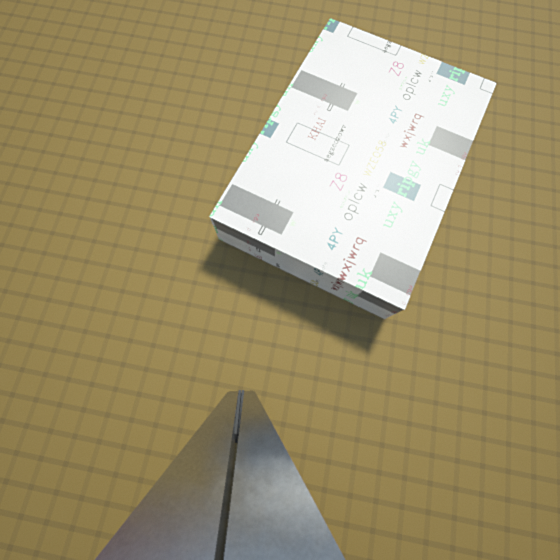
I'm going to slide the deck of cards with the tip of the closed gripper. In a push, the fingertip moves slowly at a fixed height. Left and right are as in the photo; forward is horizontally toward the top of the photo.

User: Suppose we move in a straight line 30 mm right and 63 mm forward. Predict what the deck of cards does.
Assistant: It slides along with almost no turn.

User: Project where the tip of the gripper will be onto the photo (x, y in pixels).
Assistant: (330, 210)

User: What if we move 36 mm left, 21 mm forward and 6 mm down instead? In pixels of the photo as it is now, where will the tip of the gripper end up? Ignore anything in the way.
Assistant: (140, 330)

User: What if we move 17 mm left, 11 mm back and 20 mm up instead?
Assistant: (161, 449)

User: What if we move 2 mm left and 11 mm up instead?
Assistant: (231, 397)

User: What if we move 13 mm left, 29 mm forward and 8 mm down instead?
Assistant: (208, 307)
